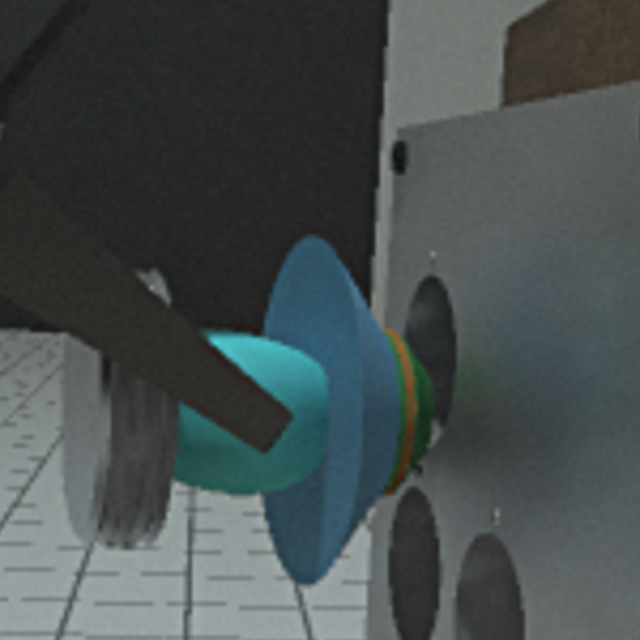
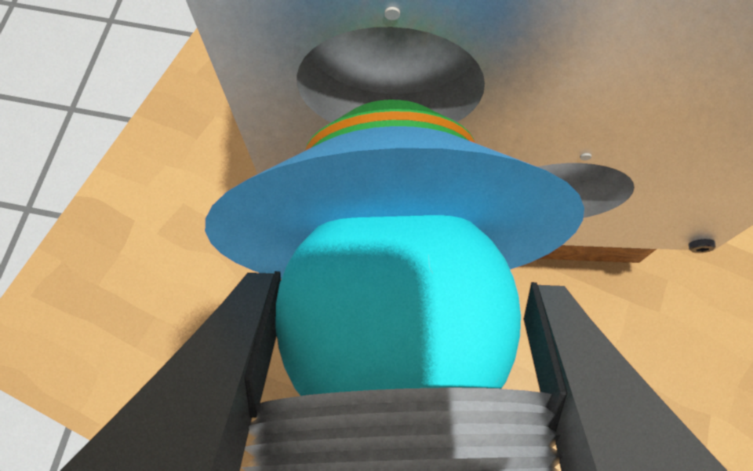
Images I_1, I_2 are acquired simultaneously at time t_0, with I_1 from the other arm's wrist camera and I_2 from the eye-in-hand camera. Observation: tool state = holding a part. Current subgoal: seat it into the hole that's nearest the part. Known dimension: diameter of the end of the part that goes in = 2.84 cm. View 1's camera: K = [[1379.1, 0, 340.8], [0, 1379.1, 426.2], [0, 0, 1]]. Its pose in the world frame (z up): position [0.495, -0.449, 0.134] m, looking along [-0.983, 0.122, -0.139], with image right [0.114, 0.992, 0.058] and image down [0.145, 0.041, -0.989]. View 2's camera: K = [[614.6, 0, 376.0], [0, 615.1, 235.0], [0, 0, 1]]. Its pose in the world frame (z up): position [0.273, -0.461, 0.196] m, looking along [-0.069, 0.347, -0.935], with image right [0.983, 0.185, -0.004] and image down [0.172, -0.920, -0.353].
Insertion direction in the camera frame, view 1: [0.97, 0.02, 0.26]
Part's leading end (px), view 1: [415, 413]
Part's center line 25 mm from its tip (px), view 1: [274, 411]
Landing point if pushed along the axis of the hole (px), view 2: [389, 119]
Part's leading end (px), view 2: [388, 127]
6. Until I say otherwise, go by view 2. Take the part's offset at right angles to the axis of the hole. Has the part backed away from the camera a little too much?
Yes
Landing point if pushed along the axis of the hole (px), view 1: [423, 414]
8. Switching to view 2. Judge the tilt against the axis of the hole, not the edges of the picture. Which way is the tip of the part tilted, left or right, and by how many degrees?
Left, 4 degrees
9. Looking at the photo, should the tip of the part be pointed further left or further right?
It should be pointed further right.
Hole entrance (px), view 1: [427, 361]
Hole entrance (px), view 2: [390, 89]
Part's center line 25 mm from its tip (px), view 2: [394, 267]
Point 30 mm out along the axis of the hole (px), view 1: [254, 355]
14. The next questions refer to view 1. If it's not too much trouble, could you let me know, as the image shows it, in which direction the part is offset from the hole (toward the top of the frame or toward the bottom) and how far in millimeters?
Toward the bottom of the frame, 9 mm
